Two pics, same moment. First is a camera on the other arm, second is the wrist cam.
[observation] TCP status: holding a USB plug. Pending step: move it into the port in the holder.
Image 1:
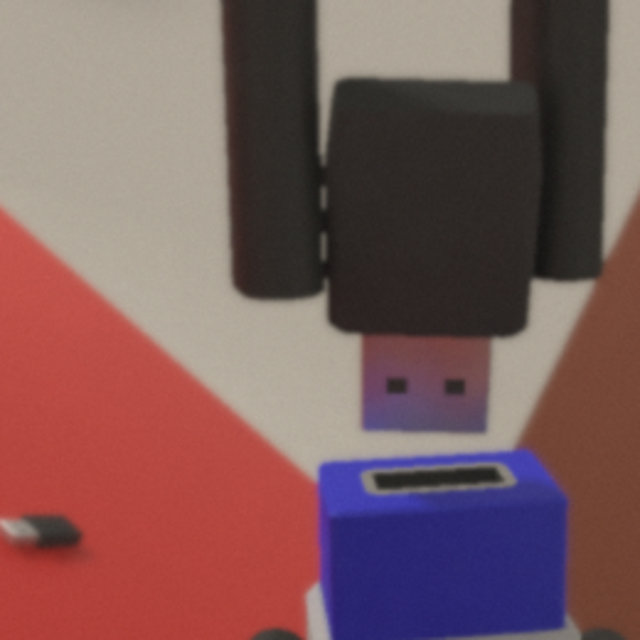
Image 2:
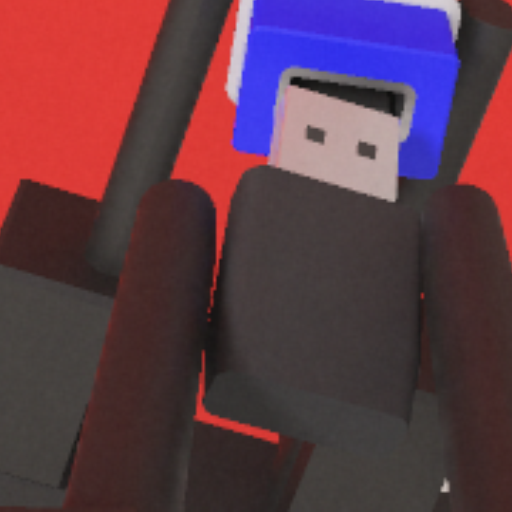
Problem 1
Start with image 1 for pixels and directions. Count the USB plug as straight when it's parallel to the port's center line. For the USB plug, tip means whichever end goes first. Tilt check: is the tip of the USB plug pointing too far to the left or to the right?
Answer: left

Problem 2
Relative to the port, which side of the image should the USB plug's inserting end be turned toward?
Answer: Right

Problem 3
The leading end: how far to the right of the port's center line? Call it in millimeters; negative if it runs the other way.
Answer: -1.3

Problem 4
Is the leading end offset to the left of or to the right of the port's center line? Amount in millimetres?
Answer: 1.3 mm left
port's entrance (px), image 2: [344, 105]
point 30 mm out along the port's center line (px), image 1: [437, 164]
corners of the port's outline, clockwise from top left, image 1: [371, 473], [495, 466], [506, 483], [377, 491]
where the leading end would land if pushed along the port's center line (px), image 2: [337, 91]
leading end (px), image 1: [424, 420]

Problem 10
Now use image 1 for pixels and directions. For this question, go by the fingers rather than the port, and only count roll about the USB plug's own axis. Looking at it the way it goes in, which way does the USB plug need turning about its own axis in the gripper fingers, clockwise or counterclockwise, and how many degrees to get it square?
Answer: 18° counterclockwise

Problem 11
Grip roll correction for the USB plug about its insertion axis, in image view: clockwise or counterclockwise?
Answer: counterclockwise
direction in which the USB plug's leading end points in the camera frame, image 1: [-0.02, 0.83, 0.55]
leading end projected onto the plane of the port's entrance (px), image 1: [424, 473]
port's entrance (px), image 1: [438, 478]

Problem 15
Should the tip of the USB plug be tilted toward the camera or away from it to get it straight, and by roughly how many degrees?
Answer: Toward the camera, 21°

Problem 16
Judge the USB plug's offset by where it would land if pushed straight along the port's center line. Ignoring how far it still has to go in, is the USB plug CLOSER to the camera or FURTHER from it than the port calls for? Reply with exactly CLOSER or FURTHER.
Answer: FURTHER

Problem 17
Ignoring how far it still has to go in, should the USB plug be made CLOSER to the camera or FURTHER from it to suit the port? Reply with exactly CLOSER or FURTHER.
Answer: CLOSER
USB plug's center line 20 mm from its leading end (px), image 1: [430, 238]
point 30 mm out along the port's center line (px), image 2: [351, 261]

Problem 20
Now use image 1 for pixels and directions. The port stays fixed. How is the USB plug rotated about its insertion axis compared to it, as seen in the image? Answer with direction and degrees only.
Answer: clockwise 10 degrees

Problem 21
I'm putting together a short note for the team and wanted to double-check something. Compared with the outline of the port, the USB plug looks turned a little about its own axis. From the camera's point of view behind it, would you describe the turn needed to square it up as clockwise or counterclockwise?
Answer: Counterclockwise
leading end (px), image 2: [338, 114]

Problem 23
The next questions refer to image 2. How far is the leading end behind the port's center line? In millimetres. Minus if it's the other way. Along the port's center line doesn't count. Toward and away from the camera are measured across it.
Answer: -1.7

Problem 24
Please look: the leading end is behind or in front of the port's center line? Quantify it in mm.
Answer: 1.7 mm in front
